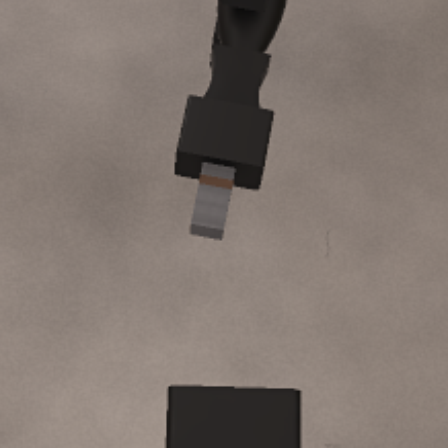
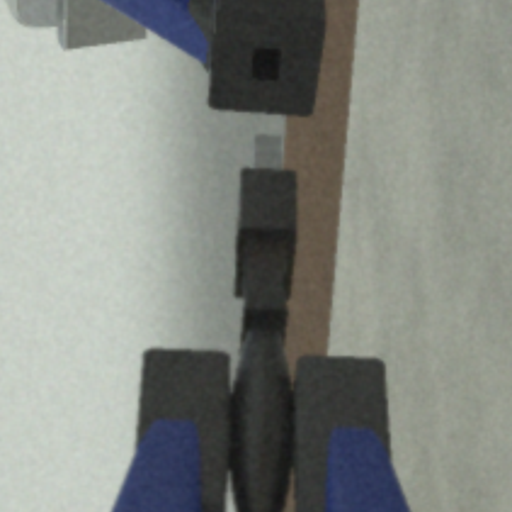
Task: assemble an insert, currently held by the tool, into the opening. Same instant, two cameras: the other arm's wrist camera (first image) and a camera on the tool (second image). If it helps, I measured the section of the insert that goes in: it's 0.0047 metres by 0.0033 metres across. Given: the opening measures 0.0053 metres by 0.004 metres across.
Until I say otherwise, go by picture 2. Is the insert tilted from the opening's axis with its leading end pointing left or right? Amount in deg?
2° right
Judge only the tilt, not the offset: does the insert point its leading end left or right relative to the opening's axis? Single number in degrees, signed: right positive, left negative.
2
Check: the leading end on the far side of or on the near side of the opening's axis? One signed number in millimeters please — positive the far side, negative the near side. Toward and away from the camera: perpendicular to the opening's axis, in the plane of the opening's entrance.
-4
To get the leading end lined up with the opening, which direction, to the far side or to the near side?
Far side
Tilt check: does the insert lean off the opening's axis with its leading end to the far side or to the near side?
Near side
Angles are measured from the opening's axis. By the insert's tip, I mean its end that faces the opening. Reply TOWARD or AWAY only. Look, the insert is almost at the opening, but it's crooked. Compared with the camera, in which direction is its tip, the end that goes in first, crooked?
TOWARD
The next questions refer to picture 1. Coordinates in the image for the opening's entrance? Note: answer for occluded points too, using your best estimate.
[231, 407]
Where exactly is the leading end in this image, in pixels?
[206, 232]
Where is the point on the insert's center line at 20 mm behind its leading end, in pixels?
[230, 111]
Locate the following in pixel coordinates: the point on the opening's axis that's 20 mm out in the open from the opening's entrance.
[234, 270]
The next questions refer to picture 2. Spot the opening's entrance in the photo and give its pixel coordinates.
[266, 64]
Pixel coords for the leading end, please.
[267, 147]
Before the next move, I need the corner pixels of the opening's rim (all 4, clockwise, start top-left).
[253, 47], [282, 49], [277, 81], [250, 79]
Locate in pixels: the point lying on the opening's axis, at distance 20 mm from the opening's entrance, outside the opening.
[267, 147]
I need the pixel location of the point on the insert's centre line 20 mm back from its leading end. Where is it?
[264, 270]
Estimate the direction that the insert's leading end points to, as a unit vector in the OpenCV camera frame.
[0.04, -0.72, 0.69]
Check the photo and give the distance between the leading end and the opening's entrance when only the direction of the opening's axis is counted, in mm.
26
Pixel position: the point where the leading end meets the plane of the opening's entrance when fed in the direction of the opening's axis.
[265, 40]
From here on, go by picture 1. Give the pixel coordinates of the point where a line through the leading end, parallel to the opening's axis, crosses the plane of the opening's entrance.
[201, 405]
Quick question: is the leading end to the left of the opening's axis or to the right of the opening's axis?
Left
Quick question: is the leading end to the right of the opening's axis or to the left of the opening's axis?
Left
